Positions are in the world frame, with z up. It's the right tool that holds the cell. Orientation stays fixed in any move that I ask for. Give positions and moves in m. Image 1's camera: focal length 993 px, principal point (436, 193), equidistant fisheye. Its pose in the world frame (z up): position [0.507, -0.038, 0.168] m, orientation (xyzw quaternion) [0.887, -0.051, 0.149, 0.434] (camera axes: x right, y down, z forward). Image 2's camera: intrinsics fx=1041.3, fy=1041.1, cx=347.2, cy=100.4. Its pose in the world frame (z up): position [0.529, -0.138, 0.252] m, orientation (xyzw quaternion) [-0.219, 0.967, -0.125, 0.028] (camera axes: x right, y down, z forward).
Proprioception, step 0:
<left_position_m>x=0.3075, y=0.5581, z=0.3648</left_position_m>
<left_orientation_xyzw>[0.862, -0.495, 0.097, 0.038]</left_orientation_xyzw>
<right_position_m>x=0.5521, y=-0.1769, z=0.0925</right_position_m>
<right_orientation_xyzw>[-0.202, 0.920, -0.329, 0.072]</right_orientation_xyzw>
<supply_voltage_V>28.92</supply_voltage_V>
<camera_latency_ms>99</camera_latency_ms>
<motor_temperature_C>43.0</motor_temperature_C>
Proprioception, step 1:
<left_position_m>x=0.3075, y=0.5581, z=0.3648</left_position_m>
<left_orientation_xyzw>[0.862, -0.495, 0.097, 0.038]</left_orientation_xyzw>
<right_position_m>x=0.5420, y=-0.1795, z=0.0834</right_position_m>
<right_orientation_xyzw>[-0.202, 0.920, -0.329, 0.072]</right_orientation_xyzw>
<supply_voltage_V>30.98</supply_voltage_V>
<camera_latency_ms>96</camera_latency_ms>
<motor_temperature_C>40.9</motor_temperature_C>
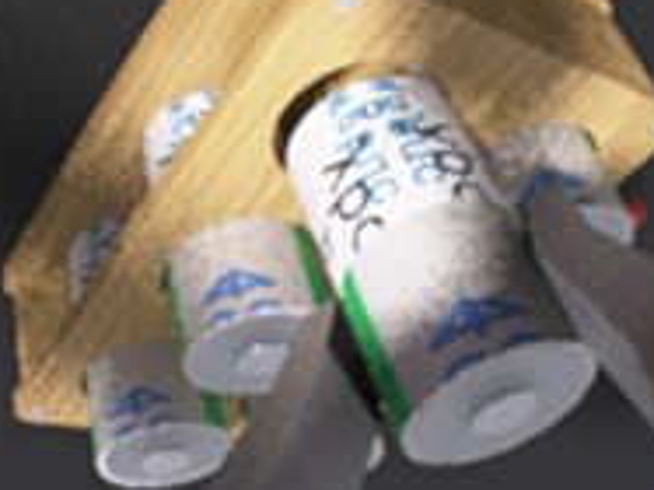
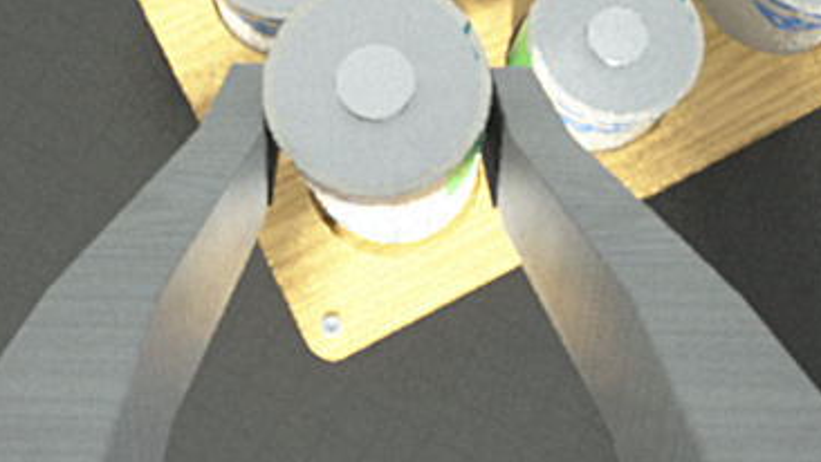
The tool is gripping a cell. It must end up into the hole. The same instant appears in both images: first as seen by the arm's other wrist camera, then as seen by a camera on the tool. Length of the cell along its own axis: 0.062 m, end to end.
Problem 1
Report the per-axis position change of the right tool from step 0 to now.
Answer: x=-0.0101, y=-0.0026, z=-0.0091

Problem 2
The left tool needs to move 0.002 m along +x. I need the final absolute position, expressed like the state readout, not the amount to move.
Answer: x=0.3095, y=0.5581, z=0.3648

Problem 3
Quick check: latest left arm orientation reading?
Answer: [0.862, -0.495, 0.097, 0.038]

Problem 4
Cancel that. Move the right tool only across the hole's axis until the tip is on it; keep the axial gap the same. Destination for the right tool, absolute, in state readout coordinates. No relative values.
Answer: x=0.5412, y=-0.1781, z=0.0834
